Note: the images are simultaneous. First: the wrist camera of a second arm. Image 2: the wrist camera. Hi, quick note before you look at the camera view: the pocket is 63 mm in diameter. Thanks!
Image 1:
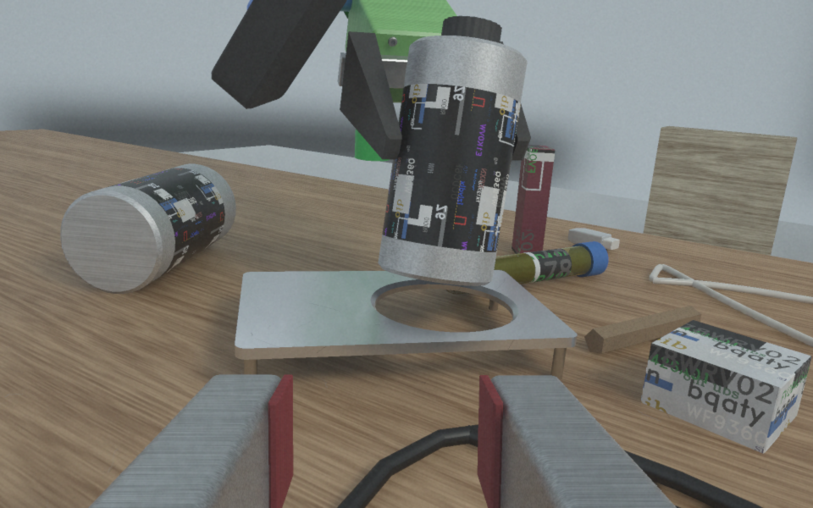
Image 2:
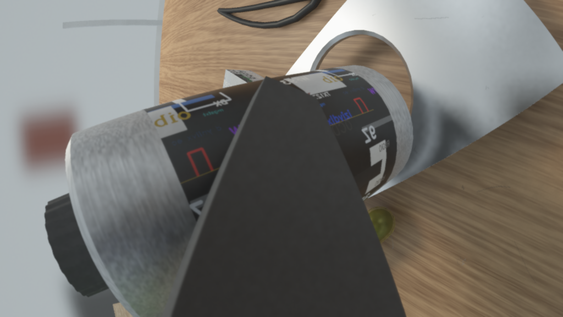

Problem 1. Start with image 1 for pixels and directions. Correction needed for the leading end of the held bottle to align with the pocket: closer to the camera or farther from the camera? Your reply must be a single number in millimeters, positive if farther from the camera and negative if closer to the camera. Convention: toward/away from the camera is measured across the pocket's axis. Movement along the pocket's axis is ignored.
-16.7
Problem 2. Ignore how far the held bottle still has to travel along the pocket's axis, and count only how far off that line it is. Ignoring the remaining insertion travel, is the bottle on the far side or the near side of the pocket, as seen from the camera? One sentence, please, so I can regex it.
It is on the far side.
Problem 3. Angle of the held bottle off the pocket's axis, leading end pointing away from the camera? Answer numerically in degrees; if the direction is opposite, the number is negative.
-11
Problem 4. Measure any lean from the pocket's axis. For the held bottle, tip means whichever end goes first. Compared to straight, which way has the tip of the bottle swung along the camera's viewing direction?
Toward the camera
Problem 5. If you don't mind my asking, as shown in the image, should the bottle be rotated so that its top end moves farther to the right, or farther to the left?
Its top end should move 4° farther to the left.
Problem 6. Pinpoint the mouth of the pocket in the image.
[444, 302]
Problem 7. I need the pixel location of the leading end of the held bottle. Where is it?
[434, 275]
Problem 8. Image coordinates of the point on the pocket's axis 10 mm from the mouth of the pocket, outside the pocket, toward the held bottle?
[445, 281]
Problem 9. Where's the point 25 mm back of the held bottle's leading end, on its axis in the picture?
[442, 223]
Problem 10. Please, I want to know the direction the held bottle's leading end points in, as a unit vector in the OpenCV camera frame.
[-0.15, 0.99, 0.08]
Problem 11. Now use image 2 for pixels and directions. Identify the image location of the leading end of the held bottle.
[359, 126]
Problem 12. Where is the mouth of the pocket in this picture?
[351, 95]
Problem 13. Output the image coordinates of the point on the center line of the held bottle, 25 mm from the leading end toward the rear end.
[322, 142]
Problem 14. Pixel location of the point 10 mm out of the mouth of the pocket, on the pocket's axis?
[338, 94]
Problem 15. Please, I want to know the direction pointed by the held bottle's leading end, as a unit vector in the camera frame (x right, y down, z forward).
[0.78, -0.33, 0.53]
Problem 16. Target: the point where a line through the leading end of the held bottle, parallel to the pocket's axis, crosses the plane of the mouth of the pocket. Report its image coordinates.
[368, 125]
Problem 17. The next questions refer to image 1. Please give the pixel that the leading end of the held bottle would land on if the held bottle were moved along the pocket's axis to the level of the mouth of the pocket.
[433, 289]
